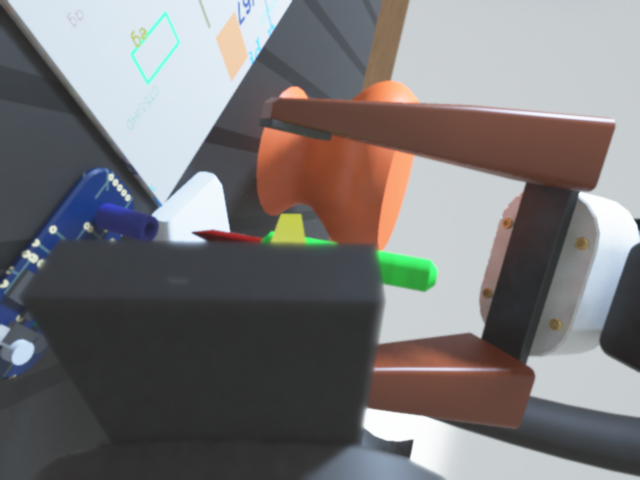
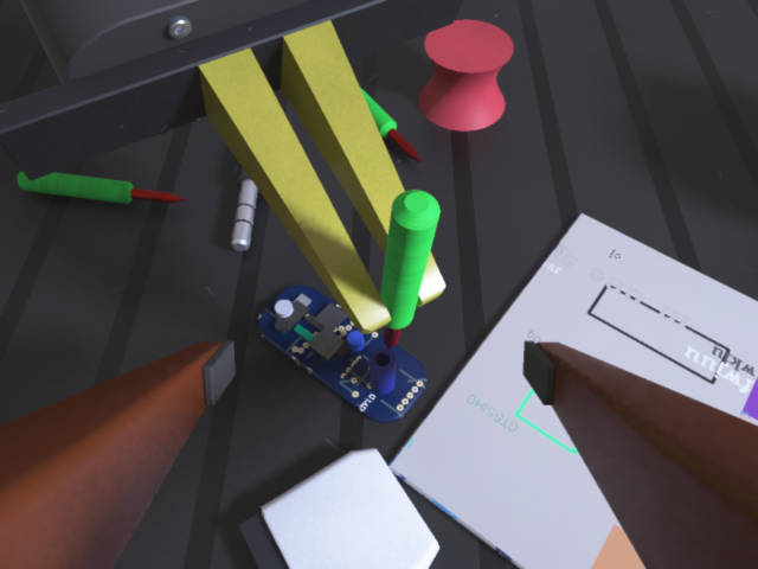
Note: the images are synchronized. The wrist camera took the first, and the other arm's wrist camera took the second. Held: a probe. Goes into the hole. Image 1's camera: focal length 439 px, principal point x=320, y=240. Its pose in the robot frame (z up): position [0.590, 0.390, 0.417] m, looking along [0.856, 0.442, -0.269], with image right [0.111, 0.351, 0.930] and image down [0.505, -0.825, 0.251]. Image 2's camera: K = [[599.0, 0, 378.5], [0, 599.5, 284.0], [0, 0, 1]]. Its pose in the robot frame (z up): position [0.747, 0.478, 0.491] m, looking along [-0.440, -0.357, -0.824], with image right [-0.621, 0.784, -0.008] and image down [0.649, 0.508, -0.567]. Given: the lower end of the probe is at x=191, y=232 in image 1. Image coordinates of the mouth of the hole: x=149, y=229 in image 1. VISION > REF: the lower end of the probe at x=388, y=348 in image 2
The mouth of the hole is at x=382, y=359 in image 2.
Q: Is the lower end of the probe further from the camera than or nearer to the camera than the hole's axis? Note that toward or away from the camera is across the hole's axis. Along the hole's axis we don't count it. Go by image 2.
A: nearer

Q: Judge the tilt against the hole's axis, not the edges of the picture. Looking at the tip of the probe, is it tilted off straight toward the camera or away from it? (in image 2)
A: Away

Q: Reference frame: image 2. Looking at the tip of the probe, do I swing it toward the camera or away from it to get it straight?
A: Toward

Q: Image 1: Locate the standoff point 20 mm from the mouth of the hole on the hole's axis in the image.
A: x=212, y=248

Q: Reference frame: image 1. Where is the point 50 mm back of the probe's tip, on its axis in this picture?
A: x=374, y=266

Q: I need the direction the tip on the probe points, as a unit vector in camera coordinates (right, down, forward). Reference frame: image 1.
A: [-0.97, -0.17, 0.16]

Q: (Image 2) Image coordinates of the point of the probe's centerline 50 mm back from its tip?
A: x=407, y=250

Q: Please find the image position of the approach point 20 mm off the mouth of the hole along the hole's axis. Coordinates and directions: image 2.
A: x=382, y=322

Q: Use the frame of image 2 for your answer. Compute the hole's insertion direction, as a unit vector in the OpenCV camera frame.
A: [0.01, 0.57, 0.82]

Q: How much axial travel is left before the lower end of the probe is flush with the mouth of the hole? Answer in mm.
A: 11.4 mm

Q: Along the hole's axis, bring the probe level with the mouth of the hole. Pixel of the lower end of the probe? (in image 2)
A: x=388, y=367

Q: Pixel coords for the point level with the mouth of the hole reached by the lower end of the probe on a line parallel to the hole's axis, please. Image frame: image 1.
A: x=156, y=222
